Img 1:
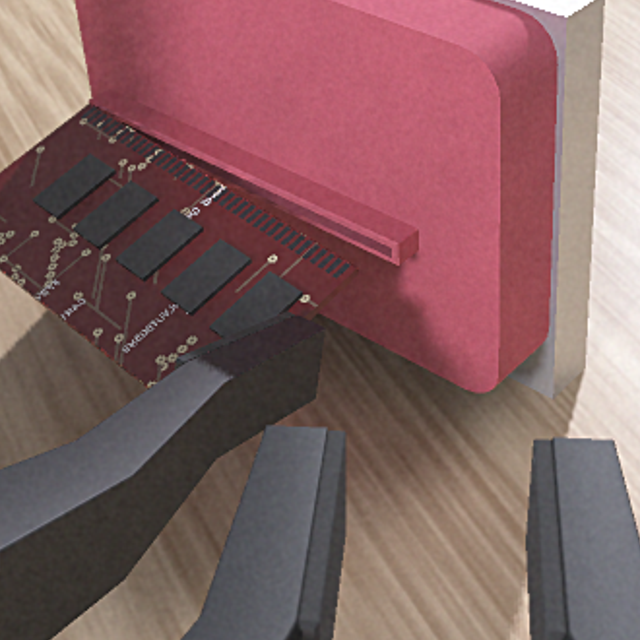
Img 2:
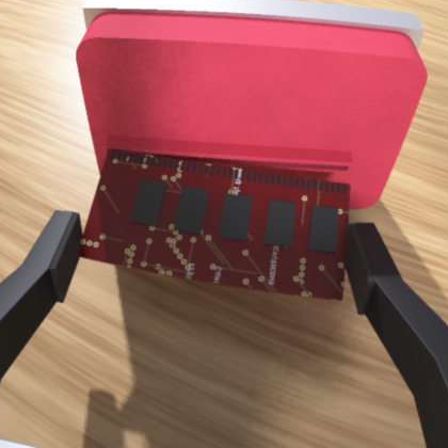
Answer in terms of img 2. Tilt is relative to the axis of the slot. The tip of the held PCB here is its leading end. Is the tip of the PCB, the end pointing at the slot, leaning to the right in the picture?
Yes
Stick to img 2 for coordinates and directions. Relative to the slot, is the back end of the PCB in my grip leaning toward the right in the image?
No
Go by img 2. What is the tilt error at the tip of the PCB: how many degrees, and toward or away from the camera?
16° toward the camera
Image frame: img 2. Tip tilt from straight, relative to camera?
16° toward the camera.
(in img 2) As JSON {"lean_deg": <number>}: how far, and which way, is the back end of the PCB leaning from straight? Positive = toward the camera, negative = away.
{"lean_deg": -16}
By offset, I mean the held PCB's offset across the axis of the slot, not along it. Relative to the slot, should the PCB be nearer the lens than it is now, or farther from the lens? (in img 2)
Farther
